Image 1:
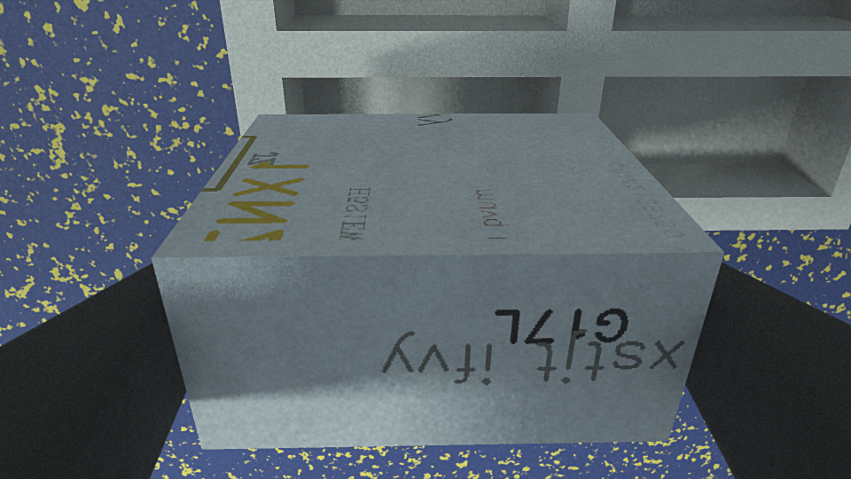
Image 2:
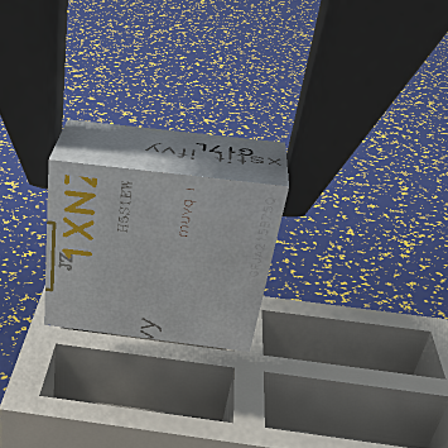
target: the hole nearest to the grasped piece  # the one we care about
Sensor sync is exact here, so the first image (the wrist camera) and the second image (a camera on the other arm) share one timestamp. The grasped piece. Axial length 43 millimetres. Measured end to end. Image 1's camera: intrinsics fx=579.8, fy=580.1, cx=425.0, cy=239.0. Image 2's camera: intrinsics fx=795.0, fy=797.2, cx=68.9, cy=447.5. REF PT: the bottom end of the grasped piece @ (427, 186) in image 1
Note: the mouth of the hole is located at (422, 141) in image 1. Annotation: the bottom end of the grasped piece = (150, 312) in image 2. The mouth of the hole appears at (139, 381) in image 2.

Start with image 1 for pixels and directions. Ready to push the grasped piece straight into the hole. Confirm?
Yes. It's lined up and straight, so push it straight in.
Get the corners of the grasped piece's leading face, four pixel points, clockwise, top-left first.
(258, 114), (594, 113), (573, 249), (277, 252)
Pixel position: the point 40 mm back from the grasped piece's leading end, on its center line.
(437, 339)
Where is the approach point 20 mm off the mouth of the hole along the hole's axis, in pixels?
(424, 180)
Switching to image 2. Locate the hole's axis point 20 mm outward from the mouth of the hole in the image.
(147, 321)
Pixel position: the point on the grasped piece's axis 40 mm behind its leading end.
(169, 164)
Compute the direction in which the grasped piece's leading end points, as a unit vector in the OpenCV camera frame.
[-0.04, 0.74, 0.67]
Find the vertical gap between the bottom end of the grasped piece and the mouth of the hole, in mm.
23 mm
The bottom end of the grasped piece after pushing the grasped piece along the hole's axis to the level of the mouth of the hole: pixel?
(141, 381)
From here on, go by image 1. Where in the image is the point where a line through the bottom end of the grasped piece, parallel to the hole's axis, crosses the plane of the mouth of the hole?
(423, 140)
